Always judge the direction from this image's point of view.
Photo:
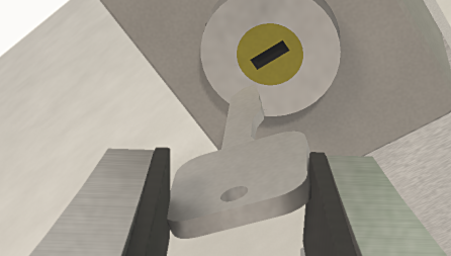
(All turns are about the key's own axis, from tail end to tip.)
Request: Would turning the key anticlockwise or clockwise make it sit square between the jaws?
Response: Clockwise
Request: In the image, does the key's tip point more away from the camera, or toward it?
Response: Away
